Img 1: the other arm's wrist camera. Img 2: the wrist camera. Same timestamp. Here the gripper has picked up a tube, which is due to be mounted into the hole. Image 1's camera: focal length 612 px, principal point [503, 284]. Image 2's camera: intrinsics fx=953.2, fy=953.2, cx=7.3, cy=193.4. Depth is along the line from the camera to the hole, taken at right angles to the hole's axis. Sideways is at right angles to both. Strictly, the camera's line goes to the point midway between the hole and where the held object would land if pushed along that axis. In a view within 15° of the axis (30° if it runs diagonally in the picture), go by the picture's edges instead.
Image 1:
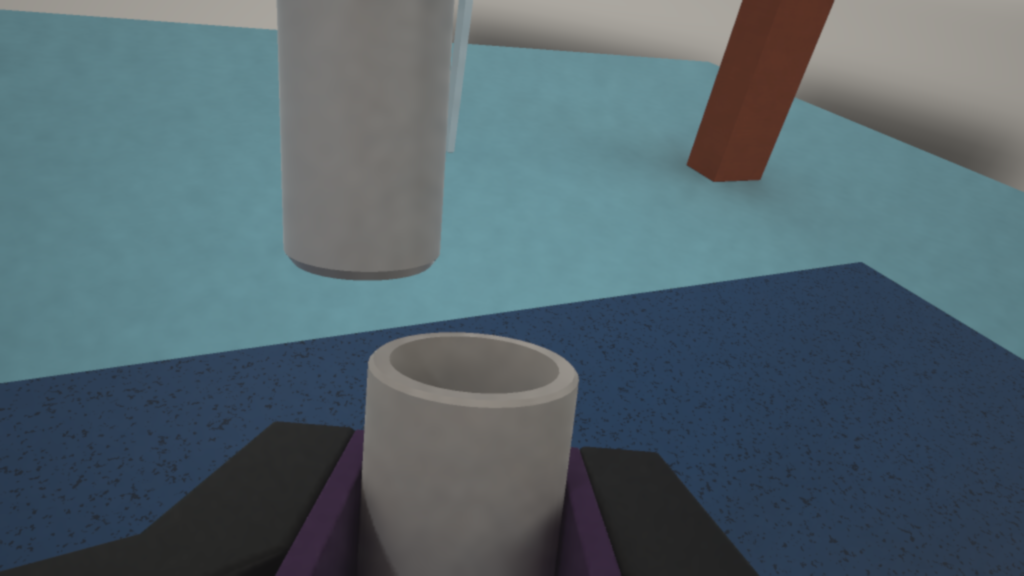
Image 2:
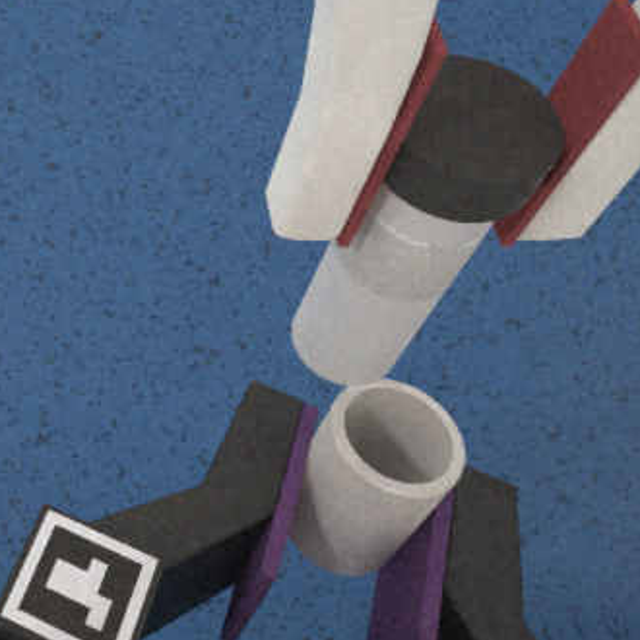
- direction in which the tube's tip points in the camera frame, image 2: [0.00, 0.60, 0.80]
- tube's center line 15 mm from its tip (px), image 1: [366, 88]
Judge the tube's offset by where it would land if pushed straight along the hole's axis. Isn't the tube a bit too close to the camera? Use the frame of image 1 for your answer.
No
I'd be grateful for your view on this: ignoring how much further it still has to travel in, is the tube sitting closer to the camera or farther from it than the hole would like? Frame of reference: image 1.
farther
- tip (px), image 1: [363, 258]
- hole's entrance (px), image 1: [475, 361]
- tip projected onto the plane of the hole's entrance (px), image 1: [360, 332]
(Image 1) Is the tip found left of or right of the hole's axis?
left
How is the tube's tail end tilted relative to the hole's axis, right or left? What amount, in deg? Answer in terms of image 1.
1 deg left
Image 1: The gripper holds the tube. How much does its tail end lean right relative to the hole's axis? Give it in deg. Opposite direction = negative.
-1
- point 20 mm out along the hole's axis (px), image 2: [457, 350]
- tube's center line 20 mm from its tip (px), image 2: [388, 262]
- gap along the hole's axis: 7.0 mm
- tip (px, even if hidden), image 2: [341, 342]
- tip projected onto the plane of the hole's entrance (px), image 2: [325, 370]
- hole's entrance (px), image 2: [398, 433]
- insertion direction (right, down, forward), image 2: [-0.06, 0.68, 0.73]
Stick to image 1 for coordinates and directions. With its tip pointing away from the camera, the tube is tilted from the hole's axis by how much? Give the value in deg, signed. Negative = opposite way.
+7
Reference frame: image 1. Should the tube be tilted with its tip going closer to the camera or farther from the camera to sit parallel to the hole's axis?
closer
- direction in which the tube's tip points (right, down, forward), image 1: [-0.09, 0.94, 0.32]
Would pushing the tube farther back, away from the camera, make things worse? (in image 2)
Yes
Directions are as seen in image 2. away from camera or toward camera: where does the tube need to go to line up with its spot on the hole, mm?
toward camera, 2.7 mm
